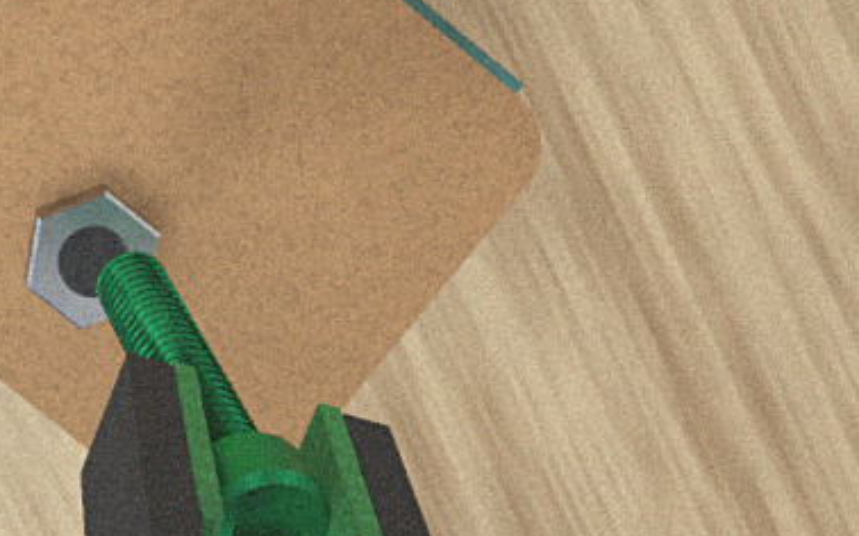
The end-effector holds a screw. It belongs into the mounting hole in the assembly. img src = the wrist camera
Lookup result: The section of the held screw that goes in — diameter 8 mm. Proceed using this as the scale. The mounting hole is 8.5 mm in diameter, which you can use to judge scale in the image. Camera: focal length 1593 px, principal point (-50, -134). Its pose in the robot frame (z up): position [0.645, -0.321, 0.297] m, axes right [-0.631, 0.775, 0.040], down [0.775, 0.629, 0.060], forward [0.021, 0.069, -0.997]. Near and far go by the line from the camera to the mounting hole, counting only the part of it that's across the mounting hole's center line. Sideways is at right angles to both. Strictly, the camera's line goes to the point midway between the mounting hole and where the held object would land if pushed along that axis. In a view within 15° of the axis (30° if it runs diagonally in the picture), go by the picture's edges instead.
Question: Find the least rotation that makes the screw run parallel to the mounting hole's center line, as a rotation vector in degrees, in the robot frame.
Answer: [15, -6, 0]
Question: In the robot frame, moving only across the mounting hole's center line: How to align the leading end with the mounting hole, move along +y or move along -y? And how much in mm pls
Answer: 0.1 mm -y
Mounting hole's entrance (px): (94, 262)
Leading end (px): (130, 282)
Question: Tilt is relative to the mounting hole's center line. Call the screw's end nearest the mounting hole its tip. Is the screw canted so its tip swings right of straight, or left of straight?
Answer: Left
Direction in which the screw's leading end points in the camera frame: [-0.18, -0.29, 0.94]
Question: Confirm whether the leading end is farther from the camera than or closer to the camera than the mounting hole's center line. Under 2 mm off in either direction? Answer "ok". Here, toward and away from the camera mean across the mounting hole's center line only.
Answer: ok
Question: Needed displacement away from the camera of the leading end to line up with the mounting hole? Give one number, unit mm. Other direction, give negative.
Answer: 1.3
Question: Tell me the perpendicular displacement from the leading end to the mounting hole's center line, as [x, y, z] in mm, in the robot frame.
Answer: [3.1, -0.1, 0.0]
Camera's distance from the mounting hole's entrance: 19.1 cm
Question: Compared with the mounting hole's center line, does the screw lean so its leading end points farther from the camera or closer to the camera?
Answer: Closer
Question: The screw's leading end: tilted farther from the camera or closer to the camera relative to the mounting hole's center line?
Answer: Closer
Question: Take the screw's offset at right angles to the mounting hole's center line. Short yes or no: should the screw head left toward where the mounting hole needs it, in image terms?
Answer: Yes
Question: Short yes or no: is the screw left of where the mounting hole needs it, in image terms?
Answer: No
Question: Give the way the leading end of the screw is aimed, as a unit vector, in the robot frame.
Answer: [-0.10, -0.26, -0.96]
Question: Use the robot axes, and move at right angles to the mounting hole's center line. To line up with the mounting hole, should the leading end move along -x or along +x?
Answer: +x
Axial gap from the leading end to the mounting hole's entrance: 14.4 mm
